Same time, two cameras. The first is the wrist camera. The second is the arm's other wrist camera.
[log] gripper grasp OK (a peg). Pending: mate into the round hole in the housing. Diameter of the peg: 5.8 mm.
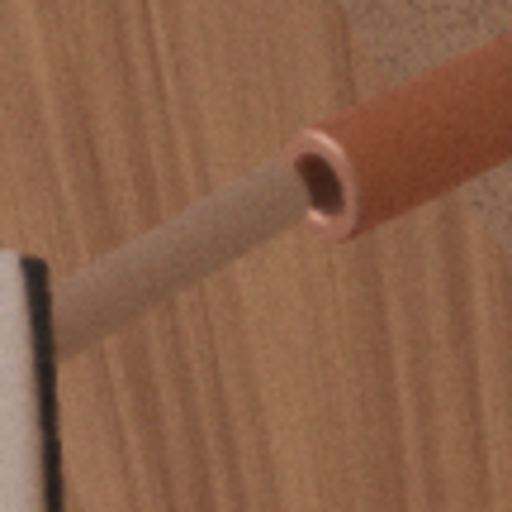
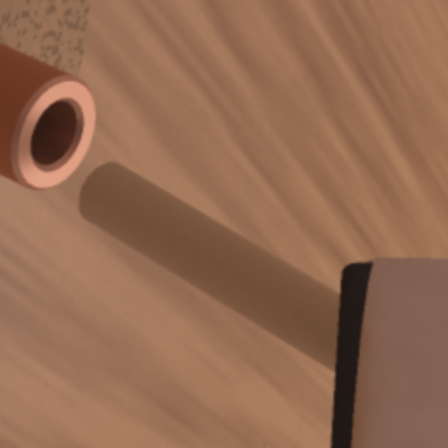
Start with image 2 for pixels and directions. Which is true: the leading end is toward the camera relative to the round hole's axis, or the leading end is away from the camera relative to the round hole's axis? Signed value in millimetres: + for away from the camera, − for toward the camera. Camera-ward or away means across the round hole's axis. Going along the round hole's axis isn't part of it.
2
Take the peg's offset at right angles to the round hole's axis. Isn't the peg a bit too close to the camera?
No
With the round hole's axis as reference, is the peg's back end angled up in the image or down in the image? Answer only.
down
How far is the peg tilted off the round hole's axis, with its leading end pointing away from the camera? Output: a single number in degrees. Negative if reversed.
2
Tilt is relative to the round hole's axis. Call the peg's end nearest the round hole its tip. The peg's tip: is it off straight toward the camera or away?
Away, by 2°.
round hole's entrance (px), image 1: [318, 188]
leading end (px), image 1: [289, 188]
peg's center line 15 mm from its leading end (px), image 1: [161, 263]
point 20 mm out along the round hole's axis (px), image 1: [137, 277]
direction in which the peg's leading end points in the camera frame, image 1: [0.79, -0.47, 0.40]
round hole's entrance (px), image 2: [57, 135]
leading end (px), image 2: [98, 189]
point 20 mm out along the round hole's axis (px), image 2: [241, 220]
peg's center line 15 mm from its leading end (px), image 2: [225, 265]
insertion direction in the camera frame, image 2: [-0.84, -0.42, 0.34]
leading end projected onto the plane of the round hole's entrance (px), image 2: [56, 169]
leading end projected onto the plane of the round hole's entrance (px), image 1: [332, 168]
